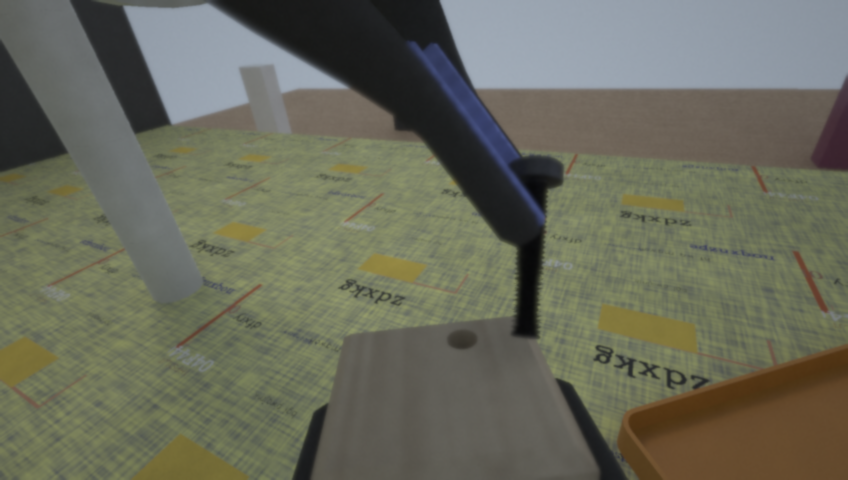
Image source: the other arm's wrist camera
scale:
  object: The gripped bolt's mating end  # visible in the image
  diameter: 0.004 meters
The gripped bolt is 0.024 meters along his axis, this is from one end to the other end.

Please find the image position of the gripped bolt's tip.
[525, 337]
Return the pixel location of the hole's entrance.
[462, 339]
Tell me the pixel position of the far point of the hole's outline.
[462, 329]
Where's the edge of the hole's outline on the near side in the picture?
[461, 349]
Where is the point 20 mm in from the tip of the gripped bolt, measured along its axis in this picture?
[533, 190]
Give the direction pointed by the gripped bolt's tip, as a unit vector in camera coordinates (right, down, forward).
[-0.09, 0.99, -0.13]
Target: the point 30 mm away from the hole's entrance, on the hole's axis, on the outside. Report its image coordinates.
[445, 129]
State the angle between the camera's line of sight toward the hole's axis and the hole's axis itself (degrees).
52 deg
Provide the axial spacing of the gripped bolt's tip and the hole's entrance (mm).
3 mm
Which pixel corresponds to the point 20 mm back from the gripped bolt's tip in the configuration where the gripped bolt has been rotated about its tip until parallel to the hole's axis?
[525, 191]
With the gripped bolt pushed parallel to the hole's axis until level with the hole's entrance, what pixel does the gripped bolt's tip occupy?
[525, 355]
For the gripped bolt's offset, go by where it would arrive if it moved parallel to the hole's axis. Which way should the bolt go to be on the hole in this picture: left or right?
left
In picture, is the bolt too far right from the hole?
Yes
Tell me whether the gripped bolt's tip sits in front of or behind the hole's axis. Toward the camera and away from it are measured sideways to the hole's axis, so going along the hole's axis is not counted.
in front
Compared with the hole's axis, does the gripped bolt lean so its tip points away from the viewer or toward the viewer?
toward
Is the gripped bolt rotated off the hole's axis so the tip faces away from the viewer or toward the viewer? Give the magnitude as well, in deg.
toward, 33 deg
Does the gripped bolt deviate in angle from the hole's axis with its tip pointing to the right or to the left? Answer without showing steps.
left
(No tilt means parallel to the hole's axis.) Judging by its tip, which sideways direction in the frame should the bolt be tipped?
Right
